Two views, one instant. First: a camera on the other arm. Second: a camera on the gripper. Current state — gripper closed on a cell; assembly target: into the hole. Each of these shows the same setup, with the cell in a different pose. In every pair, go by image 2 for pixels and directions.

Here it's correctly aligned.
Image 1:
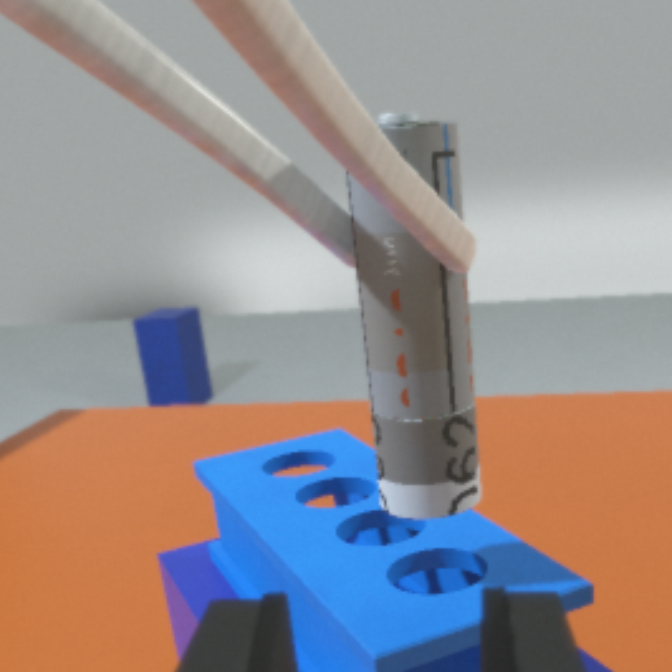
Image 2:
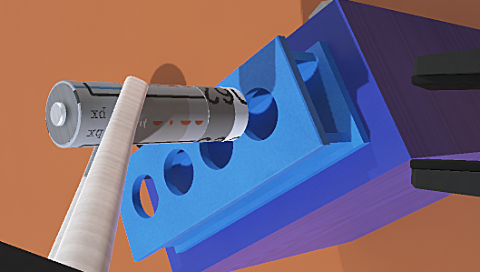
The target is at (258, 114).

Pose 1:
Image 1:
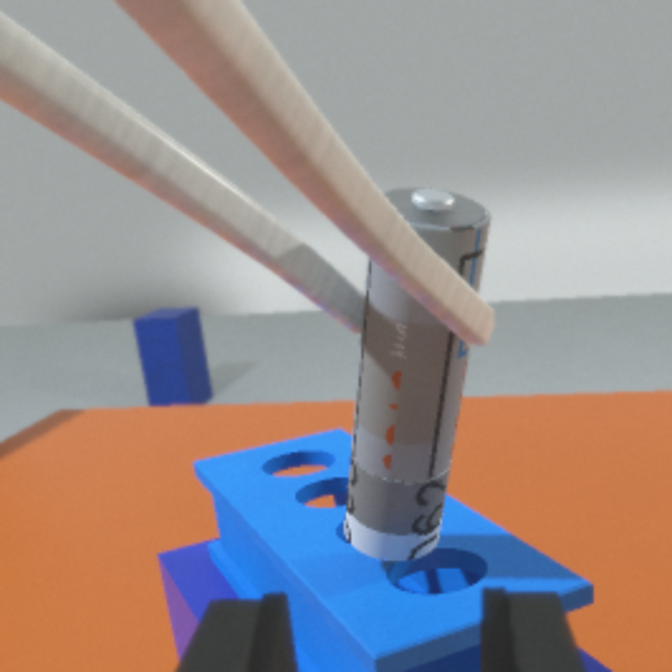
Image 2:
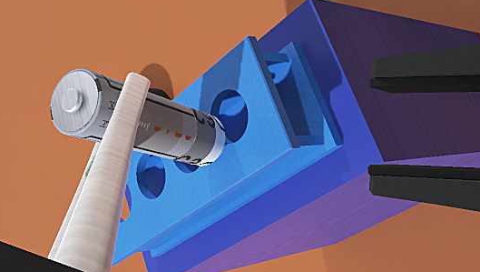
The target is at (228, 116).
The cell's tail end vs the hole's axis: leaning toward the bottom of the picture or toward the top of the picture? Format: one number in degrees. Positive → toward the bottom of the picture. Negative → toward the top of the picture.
-11
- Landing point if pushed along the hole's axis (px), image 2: (214, 139)
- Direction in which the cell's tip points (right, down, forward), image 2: [0.48, 0.21, 0.85]

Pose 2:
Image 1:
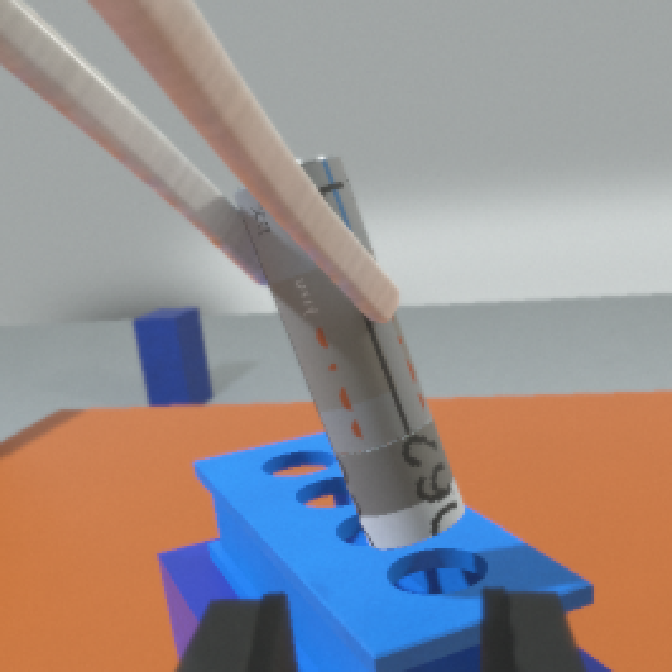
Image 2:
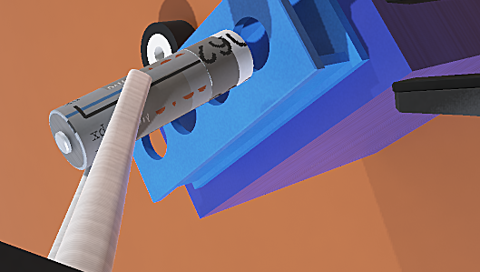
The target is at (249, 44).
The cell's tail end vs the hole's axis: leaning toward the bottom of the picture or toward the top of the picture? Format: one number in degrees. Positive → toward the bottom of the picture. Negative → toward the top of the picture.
15
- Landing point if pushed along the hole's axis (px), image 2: (257, 51)
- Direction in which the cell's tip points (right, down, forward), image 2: [0.71, -0.41, 0.57]
